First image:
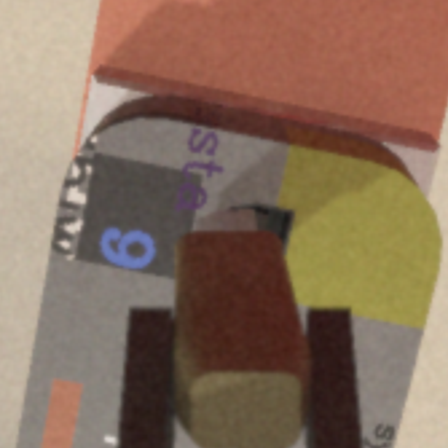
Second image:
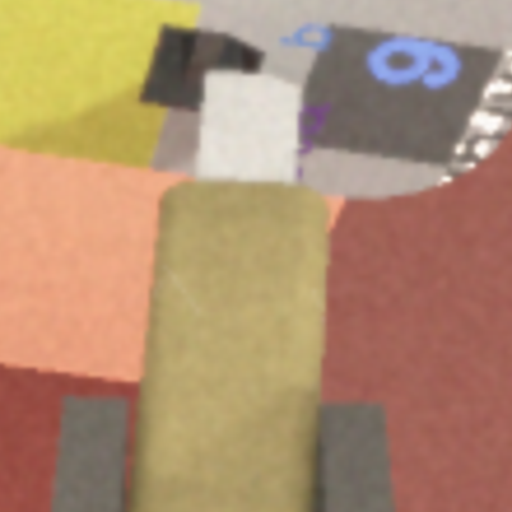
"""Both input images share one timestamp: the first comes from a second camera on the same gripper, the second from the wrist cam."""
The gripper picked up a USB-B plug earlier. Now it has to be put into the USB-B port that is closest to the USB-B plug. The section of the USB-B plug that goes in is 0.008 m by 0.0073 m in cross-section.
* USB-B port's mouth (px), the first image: (255, 238)
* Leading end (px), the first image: (224, 240)
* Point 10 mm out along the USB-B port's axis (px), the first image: (256, 257)
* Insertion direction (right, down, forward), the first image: [0.00, -0.28, 0.96]
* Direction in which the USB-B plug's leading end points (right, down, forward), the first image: [-0.05, -0.34, 0.94]
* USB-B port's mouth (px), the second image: (202, 71)
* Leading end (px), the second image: (251, 108)
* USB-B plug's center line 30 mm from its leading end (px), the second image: (228, 411)
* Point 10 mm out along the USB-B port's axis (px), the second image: (200, 171)
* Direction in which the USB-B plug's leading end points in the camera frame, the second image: [0.11, -0.84, 0.54]
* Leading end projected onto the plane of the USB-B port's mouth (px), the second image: (252, 77)
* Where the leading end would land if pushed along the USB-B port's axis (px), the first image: (225, 234)
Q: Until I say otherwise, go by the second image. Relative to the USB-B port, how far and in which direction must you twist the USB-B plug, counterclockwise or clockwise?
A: Twist it 11.7° clockwise.
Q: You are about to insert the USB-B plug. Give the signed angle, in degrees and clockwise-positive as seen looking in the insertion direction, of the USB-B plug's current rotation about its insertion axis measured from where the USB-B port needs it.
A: -11.7°
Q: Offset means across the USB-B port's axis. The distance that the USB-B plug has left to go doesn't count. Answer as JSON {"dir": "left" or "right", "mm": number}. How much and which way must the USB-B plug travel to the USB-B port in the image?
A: {"dir": "left", "mm": 3.9}
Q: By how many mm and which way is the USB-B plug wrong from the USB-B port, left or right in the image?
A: 3.9 mm right
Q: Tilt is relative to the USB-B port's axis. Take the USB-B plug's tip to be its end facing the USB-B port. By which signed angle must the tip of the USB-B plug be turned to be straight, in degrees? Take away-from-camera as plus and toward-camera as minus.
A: -3.9°
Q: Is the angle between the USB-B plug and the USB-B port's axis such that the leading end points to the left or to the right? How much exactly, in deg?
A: Right, 2.6°
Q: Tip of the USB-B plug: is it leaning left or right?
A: Right.
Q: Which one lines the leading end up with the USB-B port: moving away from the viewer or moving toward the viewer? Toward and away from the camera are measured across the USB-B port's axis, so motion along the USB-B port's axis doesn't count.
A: Toward
